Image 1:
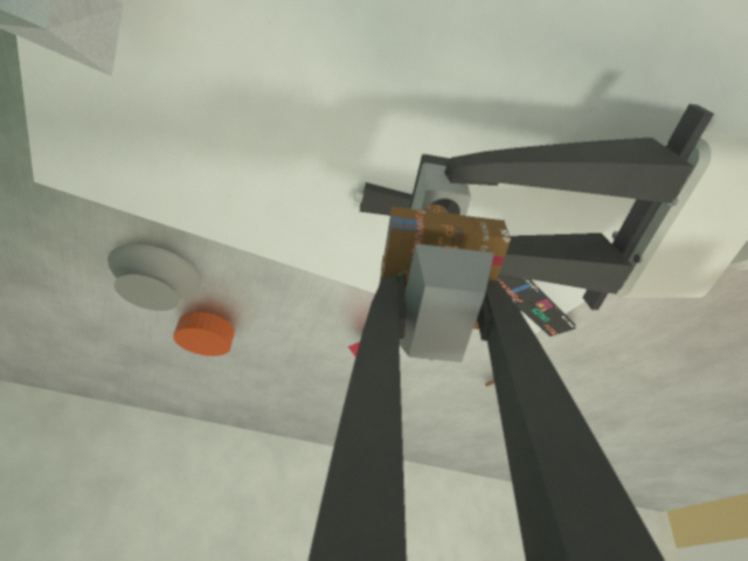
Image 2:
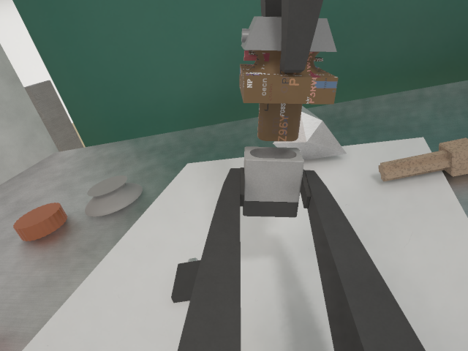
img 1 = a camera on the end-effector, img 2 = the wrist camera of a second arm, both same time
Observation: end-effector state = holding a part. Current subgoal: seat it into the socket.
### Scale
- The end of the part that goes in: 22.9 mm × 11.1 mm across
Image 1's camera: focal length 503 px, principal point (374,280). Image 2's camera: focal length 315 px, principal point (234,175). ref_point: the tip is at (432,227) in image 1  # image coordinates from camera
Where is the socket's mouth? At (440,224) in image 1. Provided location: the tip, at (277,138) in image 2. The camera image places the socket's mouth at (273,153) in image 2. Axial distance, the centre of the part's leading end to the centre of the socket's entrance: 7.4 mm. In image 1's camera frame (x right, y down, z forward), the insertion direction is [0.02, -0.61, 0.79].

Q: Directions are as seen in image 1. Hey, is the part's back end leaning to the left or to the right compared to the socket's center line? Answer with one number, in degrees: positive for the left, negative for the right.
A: 0
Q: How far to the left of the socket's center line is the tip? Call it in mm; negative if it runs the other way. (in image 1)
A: 3.6
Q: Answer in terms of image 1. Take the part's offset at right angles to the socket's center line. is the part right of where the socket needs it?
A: no
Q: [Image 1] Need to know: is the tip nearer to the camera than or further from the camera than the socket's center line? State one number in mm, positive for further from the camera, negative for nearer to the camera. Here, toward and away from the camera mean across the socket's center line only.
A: -3.9
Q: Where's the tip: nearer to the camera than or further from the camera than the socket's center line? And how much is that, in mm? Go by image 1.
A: Nearer, 3.9 mm
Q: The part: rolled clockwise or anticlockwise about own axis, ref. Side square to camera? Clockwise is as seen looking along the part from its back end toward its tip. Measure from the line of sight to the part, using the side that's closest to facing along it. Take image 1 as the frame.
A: Clockwise
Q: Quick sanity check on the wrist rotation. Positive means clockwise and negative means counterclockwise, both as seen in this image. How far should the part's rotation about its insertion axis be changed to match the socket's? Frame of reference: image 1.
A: 3°
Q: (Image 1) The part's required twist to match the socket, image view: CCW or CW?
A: CW
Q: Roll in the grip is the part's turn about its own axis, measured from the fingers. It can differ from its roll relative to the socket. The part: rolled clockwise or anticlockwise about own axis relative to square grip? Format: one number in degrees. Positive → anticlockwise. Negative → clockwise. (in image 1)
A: -6
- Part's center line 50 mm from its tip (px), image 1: (442,305)
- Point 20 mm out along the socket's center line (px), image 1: (444,250)
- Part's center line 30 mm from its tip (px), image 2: (282,83)
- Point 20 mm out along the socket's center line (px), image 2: (276,118)
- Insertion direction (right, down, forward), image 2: [-0.02, 0.89, 0.45]
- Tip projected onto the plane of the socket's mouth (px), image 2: (276,150)
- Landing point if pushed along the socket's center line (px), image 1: (430,218)
